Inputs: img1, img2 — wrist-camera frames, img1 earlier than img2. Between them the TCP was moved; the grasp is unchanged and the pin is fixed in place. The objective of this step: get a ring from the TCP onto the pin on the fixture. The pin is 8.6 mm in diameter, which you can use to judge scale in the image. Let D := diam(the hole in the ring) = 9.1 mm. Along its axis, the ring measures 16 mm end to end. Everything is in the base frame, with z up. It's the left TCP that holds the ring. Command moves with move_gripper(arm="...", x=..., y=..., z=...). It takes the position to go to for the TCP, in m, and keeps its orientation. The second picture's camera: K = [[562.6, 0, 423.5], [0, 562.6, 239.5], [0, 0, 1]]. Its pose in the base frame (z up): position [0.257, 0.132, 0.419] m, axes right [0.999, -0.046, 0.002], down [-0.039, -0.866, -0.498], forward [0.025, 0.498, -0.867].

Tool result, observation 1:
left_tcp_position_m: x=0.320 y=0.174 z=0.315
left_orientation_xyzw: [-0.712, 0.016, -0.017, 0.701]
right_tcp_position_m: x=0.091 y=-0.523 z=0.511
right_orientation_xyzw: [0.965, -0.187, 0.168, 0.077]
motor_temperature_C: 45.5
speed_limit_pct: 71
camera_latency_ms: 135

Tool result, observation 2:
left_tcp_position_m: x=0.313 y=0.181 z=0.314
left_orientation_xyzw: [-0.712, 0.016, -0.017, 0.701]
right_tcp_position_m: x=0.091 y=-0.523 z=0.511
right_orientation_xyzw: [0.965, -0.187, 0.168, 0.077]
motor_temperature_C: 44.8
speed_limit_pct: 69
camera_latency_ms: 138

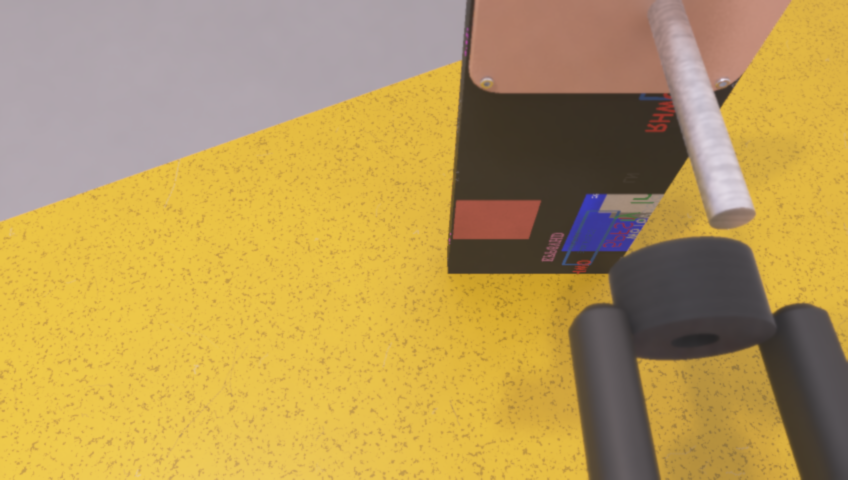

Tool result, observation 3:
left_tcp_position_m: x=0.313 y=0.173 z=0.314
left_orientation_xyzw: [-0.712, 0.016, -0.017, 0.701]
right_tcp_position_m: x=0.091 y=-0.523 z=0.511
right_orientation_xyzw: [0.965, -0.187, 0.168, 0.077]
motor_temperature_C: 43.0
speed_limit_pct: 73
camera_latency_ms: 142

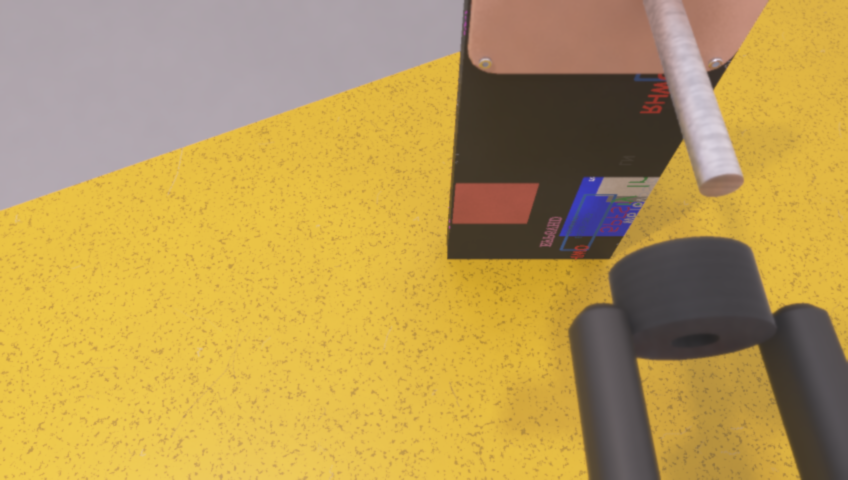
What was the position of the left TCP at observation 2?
x=0.313 y=0.181 z=0.314
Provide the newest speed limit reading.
73%
